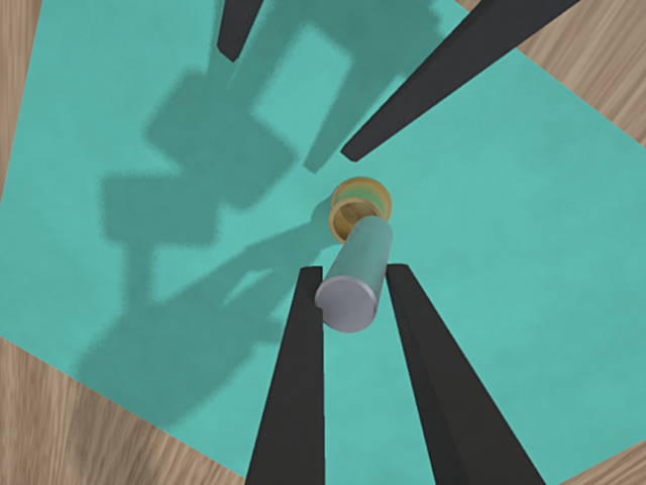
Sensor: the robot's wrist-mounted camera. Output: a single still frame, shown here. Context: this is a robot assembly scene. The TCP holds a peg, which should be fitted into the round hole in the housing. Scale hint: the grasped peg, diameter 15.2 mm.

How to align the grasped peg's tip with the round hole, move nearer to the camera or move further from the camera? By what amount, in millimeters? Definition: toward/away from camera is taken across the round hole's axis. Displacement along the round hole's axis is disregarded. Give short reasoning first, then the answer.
Tip at [372, 235], round hole at [355, 223]
Gap along the axis ≈ 17.5 mm
Pushed straight in, it lands at [376, 216]
Its miss has a component of 12.4 px nearer to the camera
Scale that way ≈ 2.22 px/mm
Offset = 12.4 / 2.22 = 5.6 mm
Final answer: 5.6 mm further
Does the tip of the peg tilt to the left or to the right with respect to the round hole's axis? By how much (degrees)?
3° right
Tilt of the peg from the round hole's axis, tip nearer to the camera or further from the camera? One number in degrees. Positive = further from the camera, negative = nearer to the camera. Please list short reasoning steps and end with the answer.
If it were straight, the peg would be seen about 27° from end-on
It's seen about 18° from end-on
Its rear end leans 27 - 18 = 9° nearer to the camera, so its tip points further from the camera
Final answer: 9
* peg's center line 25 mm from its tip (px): [363, 258]
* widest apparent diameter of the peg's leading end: 37 px
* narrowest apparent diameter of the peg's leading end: 35 px
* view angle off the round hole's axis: 26°
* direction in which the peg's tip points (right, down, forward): [0.22, -0.30, 0.93]
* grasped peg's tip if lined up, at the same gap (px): [350, 243]
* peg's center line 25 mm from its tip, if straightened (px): [365, 270]
